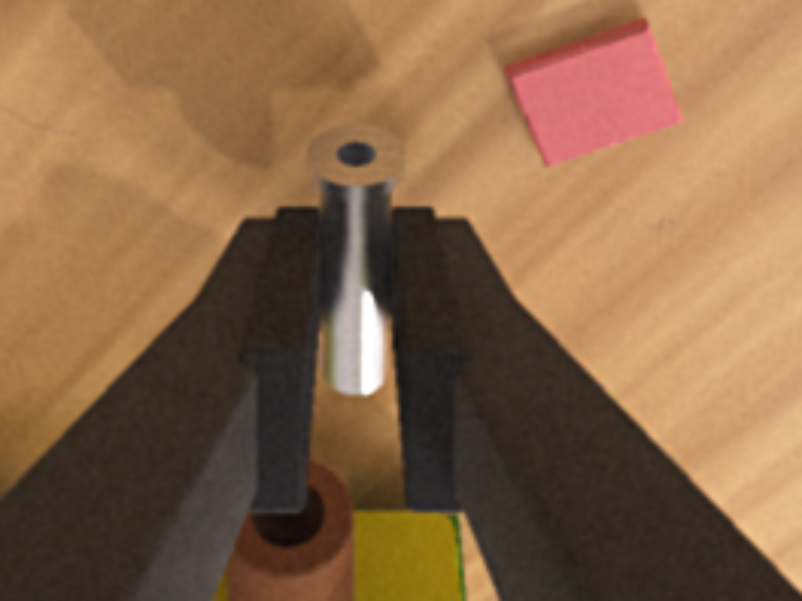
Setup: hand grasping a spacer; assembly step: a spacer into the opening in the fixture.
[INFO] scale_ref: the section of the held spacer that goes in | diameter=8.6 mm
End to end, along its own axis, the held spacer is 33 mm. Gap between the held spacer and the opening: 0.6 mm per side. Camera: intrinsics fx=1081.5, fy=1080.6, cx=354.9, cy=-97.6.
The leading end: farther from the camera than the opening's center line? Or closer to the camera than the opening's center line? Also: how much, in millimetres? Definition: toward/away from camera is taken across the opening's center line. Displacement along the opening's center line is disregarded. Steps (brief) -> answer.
Leading end at (354, 366), opening at (288, 513)
Gap along the axis ≈ 22.6 mm
Pushed straight in, it lands at (354, 491)
Its miss has a component of 19.2 px farther from the camera
Scale that way ≈ 6.75 px/mm
Offset = 19.2 / 6.75 = 2.8 mm
Answer: 2.8 mm farther
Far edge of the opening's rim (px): (289, 480)
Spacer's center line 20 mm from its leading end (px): (355, 242)
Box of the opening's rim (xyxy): [251, 480, 325, 547]
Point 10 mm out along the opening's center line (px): (286, 459)
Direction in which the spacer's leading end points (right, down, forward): [0.00, 0.92, 0.40]
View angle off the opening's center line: 37°
